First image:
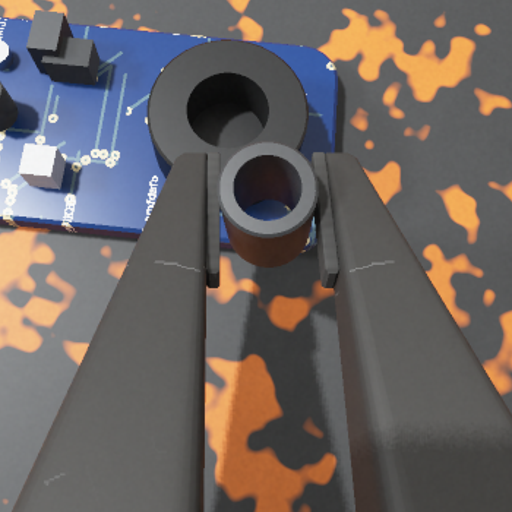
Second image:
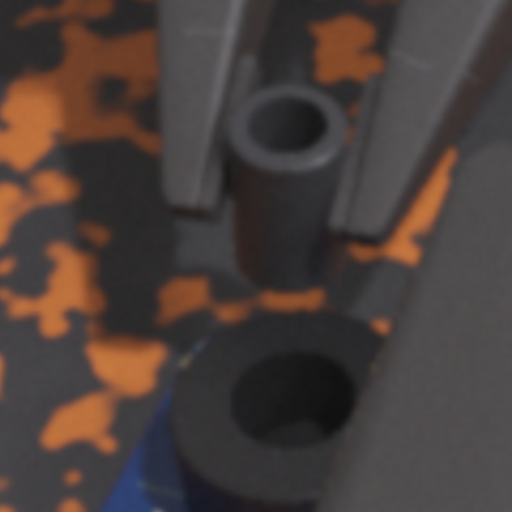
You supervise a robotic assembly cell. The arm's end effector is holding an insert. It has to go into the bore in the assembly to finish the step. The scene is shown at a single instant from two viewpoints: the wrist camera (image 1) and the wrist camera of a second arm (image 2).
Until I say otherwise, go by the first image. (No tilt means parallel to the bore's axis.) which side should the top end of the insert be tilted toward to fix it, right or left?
right
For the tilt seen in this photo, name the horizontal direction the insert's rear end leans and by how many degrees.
Left, 4°
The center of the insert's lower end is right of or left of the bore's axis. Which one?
Right
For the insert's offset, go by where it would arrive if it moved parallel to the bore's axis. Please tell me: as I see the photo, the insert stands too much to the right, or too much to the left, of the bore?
Too much to the right
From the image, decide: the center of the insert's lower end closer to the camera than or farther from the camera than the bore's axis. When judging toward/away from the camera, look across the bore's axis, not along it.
Closer
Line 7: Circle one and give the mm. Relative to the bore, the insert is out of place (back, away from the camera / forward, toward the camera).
Forward, toward the camera, 17.0 mm
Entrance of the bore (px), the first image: [227, 109]
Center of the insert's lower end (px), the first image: [268, 226]
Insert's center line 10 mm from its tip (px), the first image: [267, 206]
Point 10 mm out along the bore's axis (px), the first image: [228, 78]
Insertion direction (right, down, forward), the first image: [0.00, 0.34, 0.94]
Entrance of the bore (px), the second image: [293, 399]
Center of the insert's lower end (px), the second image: [291, 252]
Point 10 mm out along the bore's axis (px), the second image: [283, 330]
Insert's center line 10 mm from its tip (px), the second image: [289, 183]
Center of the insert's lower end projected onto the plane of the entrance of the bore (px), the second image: [292, 255]
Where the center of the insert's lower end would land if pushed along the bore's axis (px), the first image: [267, 227]
